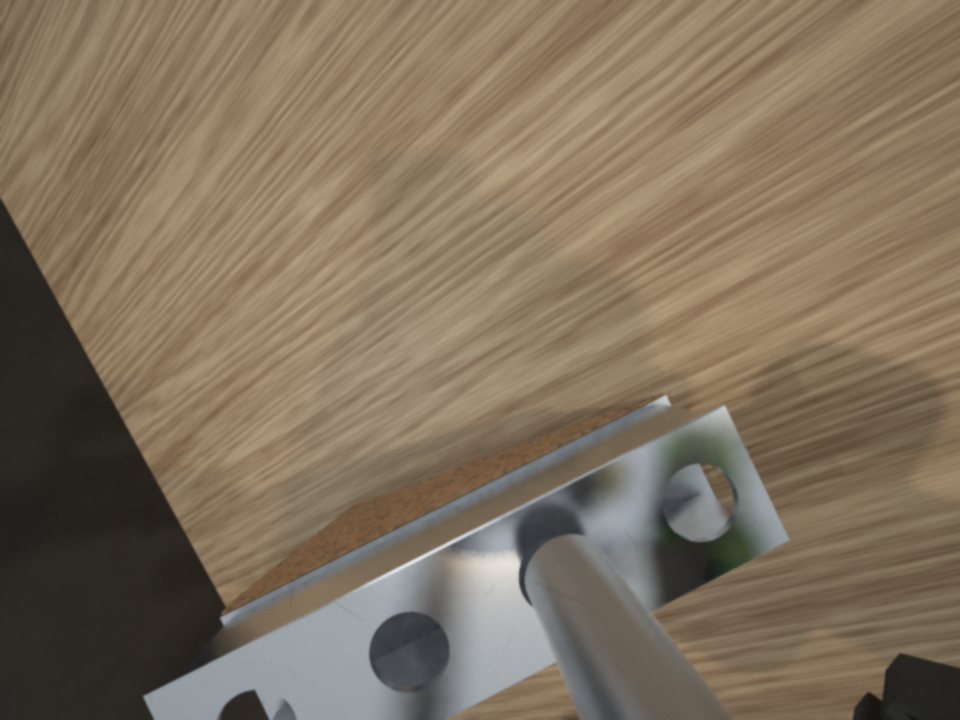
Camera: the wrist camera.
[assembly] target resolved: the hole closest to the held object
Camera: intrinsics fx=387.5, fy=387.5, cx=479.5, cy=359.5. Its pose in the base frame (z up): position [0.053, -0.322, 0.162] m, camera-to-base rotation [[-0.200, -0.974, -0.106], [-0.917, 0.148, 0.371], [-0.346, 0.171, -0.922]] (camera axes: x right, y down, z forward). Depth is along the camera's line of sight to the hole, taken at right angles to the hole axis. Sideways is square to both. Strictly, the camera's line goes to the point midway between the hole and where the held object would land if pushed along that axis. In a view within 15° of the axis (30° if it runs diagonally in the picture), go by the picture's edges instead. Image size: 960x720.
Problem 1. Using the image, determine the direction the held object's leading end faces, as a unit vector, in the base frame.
[0.06, 0.51, -0.86]
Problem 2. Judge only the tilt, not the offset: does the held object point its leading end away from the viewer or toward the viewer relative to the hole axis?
toward
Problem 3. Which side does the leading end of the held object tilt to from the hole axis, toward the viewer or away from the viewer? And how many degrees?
toward, 11 degrees
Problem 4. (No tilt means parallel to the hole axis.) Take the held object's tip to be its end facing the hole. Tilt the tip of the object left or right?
Right
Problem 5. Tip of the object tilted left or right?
Left
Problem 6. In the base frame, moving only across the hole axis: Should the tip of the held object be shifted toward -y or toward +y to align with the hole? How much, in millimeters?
+y, 0.8 mm
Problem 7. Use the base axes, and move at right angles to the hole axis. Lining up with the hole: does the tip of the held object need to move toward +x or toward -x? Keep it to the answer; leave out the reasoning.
-x
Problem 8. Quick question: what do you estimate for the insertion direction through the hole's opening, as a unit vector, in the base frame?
[-0.11, 0.41, -0.91]
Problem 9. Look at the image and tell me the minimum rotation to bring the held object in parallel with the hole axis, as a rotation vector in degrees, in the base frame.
[-6, 9, 5]
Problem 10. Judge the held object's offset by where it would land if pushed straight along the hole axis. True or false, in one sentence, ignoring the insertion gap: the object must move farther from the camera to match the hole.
True, it must move farther from the camera.
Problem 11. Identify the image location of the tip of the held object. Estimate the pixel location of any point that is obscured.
[566, 574]
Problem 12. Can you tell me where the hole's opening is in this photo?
[557, 576]
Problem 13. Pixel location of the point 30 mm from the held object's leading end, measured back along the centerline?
[629, 681]
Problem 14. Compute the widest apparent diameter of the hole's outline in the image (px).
80 px
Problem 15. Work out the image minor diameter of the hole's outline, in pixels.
77 px
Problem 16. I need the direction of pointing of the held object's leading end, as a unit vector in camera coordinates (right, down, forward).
[-0.18, -0.13, 0.97]
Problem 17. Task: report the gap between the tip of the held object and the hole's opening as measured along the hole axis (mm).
9.9 mm
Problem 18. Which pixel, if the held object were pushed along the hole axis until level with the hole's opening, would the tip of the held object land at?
[557, 555]
